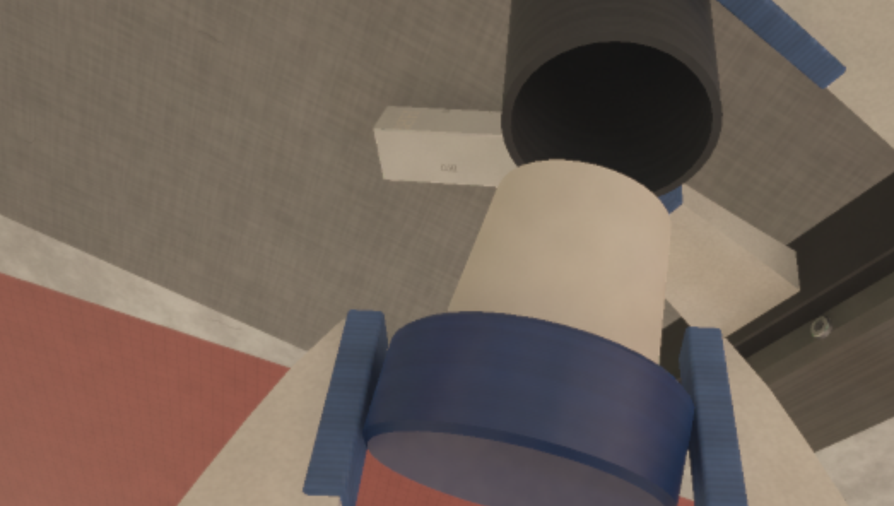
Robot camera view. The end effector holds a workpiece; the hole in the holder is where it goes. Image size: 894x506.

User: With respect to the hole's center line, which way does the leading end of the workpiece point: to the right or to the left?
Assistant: right

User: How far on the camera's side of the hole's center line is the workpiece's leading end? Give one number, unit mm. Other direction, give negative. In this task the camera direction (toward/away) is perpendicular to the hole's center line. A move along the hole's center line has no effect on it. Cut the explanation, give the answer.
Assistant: -4.0

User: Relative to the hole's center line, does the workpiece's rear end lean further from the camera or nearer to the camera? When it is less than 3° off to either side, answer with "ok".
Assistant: further

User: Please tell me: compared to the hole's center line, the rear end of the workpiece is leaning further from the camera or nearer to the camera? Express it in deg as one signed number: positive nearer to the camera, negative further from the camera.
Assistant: -11

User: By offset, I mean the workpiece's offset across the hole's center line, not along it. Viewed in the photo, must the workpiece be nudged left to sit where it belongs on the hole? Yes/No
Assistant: No

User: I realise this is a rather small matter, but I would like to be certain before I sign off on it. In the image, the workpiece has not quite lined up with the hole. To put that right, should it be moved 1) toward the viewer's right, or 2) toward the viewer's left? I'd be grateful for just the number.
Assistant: 1

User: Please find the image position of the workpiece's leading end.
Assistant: [582, 215]

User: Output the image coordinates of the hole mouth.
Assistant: [610, 128]

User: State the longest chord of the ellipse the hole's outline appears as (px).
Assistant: 202 px

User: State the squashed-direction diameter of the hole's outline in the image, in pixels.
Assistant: 158 px

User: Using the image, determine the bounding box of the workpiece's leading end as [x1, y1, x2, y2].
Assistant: [497, 160, 670, 261]

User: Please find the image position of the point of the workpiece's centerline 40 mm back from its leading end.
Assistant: [520, 470]

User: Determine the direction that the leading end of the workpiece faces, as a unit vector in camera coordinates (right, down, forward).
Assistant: [0.22, -0.92, 0.32]

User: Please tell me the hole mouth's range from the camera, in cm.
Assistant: 13.5 cm

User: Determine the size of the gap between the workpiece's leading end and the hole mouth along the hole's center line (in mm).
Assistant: 13.9 mm

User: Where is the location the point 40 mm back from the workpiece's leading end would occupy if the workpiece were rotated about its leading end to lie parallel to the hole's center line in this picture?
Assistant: [579, 455]

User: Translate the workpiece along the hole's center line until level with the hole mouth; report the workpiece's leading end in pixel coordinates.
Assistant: [583, 149]
